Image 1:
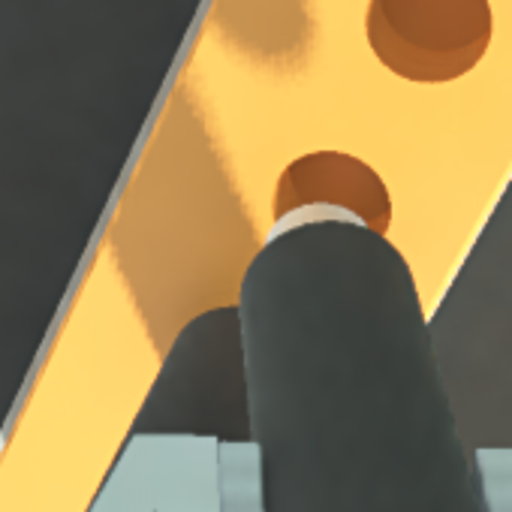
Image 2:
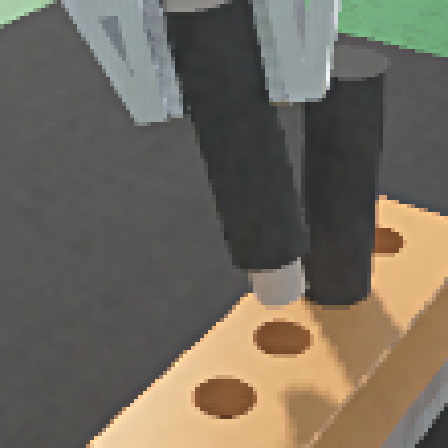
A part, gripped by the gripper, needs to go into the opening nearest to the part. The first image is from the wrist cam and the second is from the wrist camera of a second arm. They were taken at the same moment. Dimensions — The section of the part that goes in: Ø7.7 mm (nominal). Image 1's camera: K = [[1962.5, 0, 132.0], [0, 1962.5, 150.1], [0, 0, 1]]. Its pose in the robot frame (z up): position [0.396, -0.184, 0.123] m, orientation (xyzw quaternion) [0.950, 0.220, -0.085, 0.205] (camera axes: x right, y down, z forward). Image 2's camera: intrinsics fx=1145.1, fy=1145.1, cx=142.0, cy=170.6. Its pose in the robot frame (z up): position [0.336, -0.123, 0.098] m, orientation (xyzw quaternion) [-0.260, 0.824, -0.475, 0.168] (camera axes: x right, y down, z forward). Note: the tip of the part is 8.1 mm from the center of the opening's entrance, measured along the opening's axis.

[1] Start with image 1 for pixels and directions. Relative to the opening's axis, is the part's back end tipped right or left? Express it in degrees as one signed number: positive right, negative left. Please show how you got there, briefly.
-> Tip at [318, 252]
30 mm back along its center line: [362, 486]
If it were straight, that would be at [228, 471]
The difference has a component of 129.9 px right
At about 18.5 px/mm, that's 129.9 / 18.5 = 7.0 mm
Its back end leans asin(7.0 / 30) = 13° that way, so its tip points left
Answer: +13

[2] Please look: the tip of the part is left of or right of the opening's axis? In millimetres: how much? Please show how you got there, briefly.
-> Tip at [318, 252], opening at [331, 207]
Gap along the axis ≈ 8.1 mm
Pushed straight in, it lands at [337, 207]
Its miss has a component of 5.9 px right
Scale that way ≈ 13.91 px/mm
Offset = 5.9 / 13.91 = 0.4 mm
Answer: 0.4 mm right

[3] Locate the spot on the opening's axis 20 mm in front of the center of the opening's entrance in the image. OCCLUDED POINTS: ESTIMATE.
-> [280, 327]

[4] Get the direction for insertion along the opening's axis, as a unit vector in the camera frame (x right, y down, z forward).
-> [0.25, -0.35, 0.90]

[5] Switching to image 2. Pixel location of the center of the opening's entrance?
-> [282, 338]

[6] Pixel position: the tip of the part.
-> [280, 292]

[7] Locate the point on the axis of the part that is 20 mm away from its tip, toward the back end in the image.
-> [249, 170]

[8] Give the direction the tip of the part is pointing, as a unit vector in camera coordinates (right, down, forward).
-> [0.26, 0.87, 0.42]

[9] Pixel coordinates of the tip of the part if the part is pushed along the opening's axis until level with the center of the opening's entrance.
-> [279, 338]
